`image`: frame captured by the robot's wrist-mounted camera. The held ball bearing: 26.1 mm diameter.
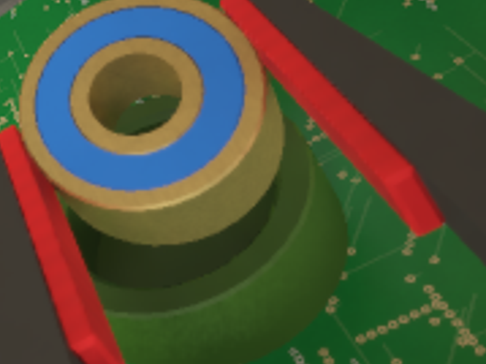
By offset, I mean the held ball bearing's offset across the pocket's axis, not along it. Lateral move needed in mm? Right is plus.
-3 mm

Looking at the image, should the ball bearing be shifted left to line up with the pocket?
Yes

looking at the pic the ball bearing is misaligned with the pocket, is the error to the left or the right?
to the right

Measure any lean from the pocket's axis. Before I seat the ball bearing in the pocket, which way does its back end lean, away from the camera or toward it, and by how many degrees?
Toward the camera, by 20 degrees.

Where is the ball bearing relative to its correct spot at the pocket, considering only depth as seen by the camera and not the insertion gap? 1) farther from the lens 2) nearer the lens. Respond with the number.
2

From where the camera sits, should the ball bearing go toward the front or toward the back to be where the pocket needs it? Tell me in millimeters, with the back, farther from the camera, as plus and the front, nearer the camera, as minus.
+4 mm
